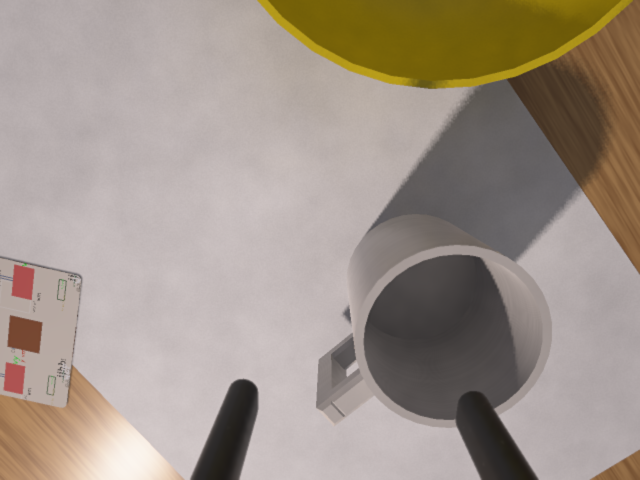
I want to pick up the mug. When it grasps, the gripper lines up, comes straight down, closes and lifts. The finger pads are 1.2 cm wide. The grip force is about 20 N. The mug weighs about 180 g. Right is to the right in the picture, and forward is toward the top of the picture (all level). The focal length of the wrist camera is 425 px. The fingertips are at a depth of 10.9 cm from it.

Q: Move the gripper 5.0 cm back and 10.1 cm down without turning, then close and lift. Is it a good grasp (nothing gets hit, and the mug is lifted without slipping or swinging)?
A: No.

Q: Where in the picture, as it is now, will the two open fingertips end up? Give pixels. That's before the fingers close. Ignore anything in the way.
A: (294, 375) and (392, 380)

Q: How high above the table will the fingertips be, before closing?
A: 3.1 cm
